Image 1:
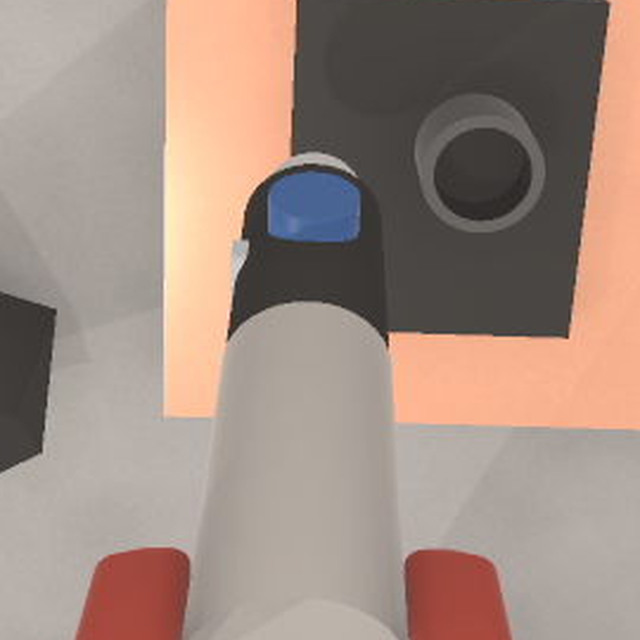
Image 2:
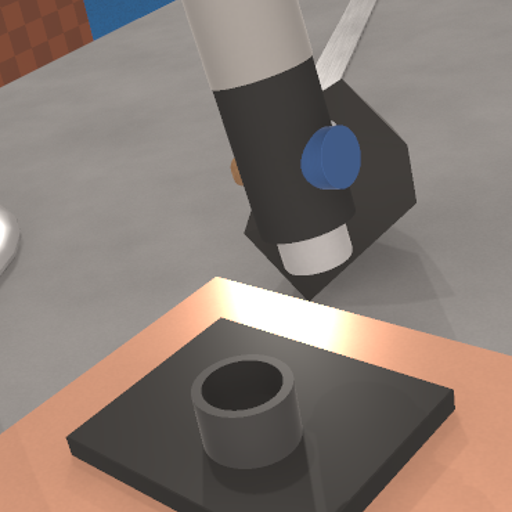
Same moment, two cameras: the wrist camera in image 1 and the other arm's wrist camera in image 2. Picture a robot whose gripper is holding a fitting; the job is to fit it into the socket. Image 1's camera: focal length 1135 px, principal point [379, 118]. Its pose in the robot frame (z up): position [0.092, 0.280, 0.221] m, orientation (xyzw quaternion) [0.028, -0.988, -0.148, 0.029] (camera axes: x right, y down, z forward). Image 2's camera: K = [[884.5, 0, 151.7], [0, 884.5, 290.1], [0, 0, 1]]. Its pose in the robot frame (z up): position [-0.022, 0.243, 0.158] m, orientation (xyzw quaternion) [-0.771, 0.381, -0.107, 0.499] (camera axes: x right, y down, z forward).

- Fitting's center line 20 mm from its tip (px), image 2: [287, 158]
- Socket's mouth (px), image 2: [241, 384]
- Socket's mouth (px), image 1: [483, 174]
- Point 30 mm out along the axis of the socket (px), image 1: [517, 259]
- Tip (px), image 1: [314, 192]
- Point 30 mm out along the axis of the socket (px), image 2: [210, 234]
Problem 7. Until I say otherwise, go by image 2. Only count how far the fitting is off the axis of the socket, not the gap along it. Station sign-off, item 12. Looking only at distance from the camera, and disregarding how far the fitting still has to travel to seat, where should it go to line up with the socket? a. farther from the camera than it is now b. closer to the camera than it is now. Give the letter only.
b
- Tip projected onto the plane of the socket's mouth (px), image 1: [314, 162]
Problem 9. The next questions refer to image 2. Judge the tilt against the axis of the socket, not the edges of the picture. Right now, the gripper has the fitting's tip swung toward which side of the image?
Right
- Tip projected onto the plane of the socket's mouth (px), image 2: [327, 316]
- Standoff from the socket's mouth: 12.2 mm
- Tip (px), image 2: [318, 260]
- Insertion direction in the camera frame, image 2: [0.22, 0.85, 0.48]
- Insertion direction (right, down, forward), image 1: [-0.05, -0.29, 0.95]
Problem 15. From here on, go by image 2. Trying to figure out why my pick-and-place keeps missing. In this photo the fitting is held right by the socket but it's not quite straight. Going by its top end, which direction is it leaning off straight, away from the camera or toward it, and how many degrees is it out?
Away from the camera, 8°
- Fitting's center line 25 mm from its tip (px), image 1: [309, 306]
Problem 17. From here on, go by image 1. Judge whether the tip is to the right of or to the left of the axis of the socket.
Left
